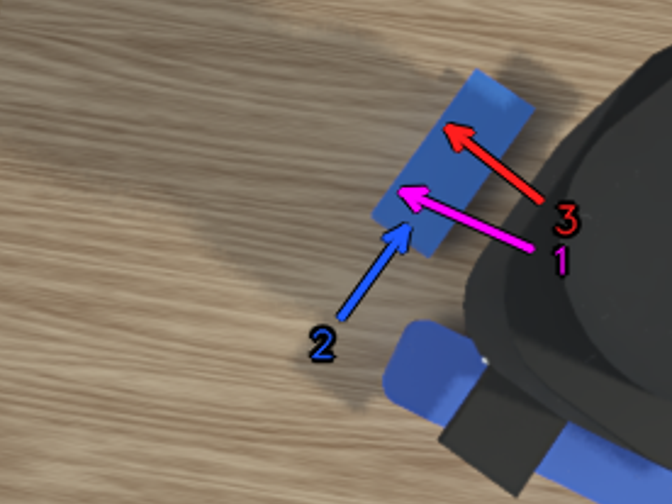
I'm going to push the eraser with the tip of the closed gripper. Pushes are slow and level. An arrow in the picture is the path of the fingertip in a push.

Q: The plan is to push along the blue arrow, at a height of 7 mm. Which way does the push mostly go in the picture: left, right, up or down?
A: up

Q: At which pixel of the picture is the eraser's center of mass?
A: (451, 164)

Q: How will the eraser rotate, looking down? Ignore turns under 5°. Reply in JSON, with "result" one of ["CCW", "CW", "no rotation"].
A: {"result": "no rotation"}
